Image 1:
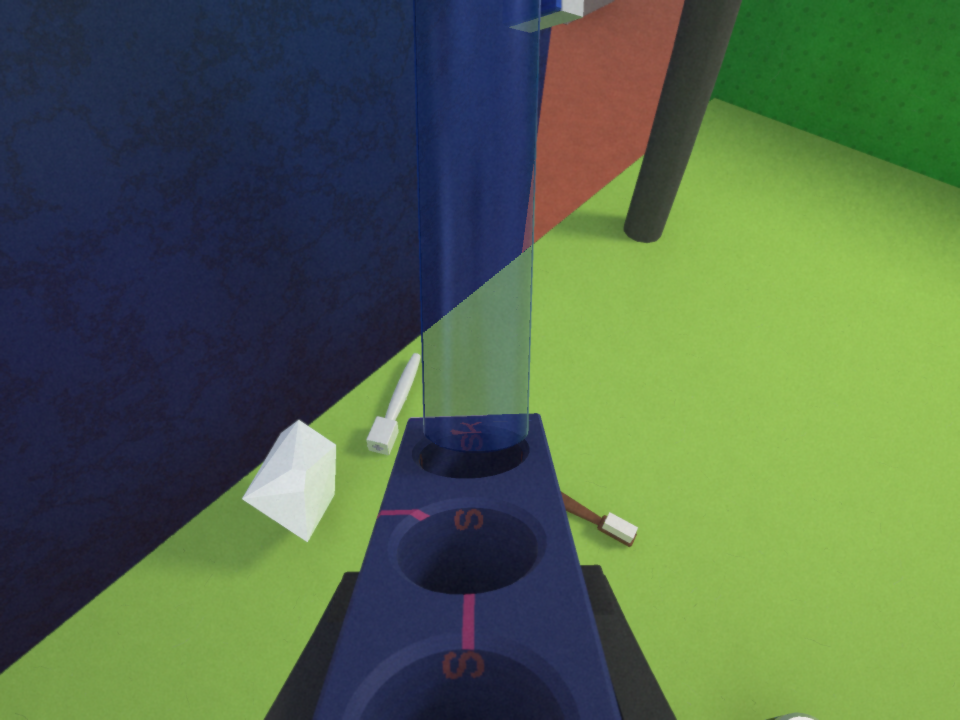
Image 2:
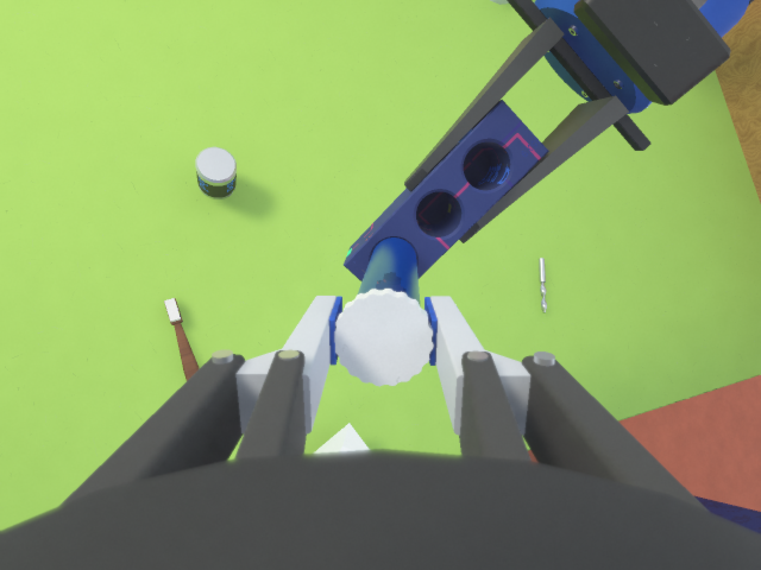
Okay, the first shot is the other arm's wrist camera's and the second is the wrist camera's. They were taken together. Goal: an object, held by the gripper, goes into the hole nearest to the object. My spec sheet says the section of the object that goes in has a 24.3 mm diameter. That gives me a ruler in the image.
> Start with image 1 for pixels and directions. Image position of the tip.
[475, 433]

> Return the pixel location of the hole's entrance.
[470, 449]

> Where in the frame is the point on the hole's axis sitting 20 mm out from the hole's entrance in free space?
[467, 369]

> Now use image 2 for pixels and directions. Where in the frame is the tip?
[394, 259]

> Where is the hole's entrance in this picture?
[393, 260]

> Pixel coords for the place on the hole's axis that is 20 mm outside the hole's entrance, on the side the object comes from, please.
[394, 269]

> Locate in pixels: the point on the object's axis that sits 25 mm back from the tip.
[392, 270]

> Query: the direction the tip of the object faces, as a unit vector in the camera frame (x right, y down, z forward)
[0.06, -0.28, 0.96]

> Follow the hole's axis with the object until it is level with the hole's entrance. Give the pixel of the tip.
[393, 257]

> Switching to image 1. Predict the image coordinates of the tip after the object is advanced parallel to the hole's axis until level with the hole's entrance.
[476, 452]

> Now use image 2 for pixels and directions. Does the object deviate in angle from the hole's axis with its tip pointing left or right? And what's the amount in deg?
3° right

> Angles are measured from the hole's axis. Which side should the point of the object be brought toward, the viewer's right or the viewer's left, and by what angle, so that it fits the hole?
The viewer's left, 3°

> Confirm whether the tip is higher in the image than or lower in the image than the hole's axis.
Higher

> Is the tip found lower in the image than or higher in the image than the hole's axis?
Higher

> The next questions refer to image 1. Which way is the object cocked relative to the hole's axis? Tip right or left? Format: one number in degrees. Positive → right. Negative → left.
-2

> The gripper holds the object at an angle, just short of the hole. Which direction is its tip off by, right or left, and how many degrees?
Left, 2 degrees
